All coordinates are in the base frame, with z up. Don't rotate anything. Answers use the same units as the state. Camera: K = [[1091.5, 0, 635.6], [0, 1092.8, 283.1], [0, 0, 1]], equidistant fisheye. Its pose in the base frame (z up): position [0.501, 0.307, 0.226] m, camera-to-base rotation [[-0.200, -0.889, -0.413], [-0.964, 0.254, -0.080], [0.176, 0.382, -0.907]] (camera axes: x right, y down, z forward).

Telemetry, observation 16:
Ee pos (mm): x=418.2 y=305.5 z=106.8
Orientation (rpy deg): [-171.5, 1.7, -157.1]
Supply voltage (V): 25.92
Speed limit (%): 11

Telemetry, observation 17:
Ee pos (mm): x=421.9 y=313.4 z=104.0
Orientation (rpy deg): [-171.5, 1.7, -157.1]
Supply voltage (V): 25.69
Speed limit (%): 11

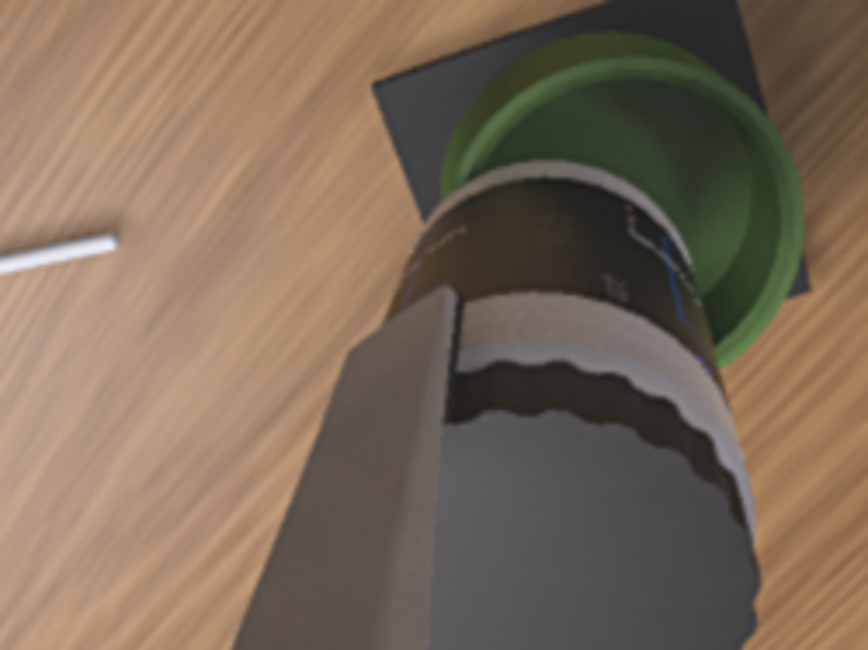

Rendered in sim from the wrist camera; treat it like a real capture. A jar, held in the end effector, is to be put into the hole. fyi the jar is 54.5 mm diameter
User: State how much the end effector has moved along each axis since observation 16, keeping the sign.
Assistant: x=3.7 y=7.9 z=-2.8

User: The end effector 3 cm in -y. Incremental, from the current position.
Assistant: x=0.0 y=-30.0 z=0.0

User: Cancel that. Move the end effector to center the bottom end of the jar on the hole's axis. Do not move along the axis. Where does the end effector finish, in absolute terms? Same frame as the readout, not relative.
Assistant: x=427.3 y=296.1 z=104.0
